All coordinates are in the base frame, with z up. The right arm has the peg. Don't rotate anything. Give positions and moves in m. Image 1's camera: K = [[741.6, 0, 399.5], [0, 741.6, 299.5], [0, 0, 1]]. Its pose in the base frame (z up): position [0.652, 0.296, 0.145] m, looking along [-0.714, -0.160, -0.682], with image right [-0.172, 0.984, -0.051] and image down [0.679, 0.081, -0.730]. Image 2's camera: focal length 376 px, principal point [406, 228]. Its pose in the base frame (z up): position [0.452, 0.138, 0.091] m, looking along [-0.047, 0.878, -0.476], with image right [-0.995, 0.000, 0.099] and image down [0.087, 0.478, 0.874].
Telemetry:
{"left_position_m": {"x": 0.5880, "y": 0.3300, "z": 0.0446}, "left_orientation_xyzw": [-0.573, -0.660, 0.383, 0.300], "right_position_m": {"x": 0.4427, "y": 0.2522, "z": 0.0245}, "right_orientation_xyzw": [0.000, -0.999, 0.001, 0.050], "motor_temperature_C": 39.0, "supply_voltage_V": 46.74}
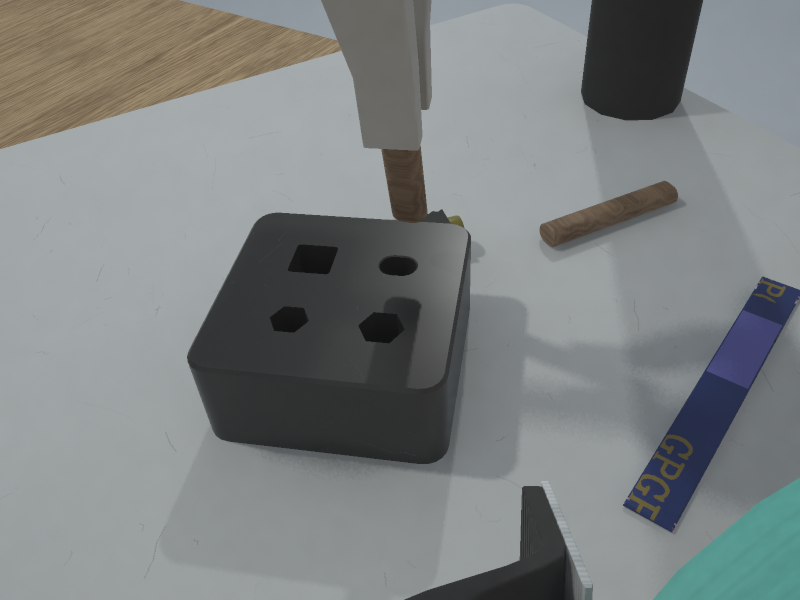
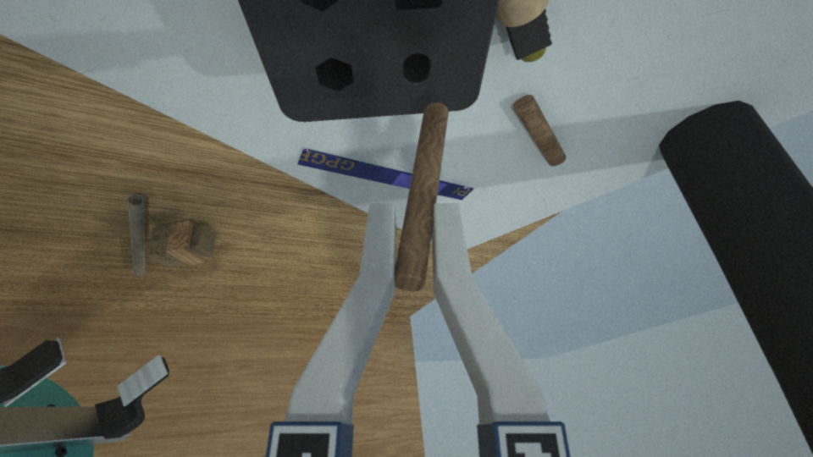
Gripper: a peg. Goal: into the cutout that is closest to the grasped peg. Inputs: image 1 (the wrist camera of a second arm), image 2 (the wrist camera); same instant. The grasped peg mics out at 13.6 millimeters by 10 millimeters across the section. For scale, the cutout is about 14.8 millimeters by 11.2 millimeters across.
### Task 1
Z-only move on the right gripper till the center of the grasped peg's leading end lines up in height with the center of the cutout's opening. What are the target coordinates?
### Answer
{"x": 0.4427, "y": 0.2522, "z": 0.0025}
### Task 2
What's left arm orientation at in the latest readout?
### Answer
[-0.573, -0.660, 0.383, 0.300]
